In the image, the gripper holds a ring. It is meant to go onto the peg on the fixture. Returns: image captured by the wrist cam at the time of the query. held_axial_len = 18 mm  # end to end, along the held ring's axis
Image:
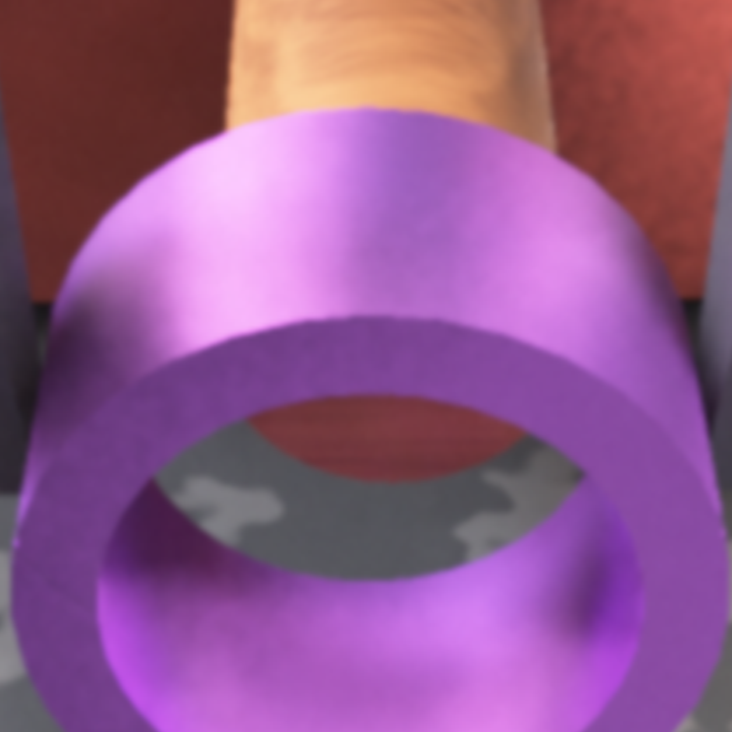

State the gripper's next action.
It's lined up and straight, so push it straight on.
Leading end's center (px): [369, 395]
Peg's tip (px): [393, 338]
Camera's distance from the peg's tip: 13.2 cm
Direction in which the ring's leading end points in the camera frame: [-0.02, -0.70, 0.72]
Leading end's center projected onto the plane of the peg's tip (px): [369, 339]
